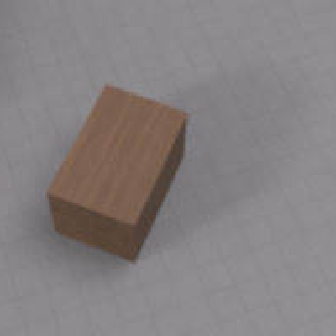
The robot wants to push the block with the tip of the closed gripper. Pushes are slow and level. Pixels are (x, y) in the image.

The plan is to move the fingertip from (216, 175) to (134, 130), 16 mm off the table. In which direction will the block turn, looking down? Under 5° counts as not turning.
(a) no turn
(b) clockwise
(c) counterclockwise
c
